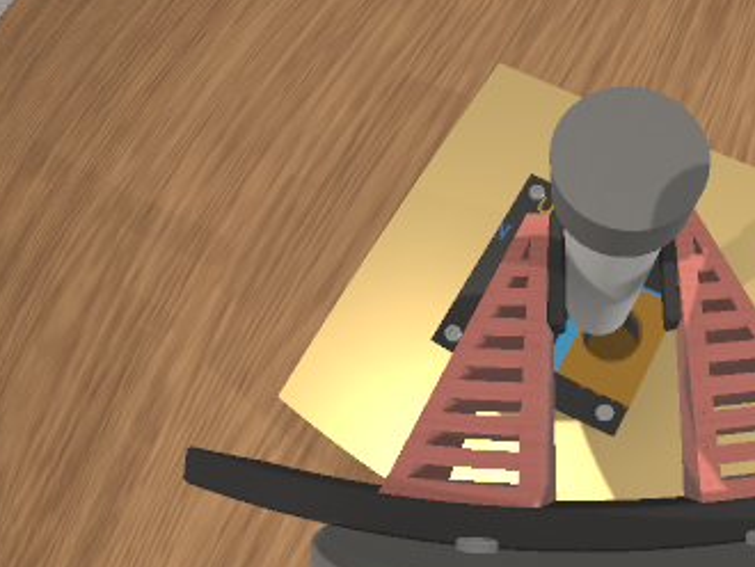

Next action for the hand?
Tilt the grasped test tube's rear end 4 degrees left, pivoting on its lower end. Shift the grasped test tube 2.8 mm right and 1.8 mm down in the image. Then push it straight in.
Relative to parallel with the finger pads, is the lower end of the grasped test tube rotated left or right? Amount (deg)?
Left, 4 degrees
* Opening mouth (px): [610, 331]
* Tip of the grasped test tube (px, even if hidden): [597, 305]
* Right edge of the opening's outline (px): [640, 331]
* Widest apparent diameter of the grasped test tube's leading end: 56 px
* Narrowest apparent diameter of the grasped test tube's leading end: 53 px
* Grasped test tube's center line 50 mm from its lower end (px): [610, 247]
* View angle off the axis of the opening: 9 degrees
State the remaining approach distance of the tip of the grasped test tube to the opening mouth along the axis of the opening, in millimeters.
Unclear when looking along the axis: about 27 to 46 mm. A look from the side would settle it.
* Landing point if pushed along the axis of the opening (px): [601, 326]
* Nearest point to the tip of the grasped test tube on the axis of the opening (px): [609, 312]
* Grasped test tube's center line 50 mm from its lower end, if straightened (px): [588, 247]
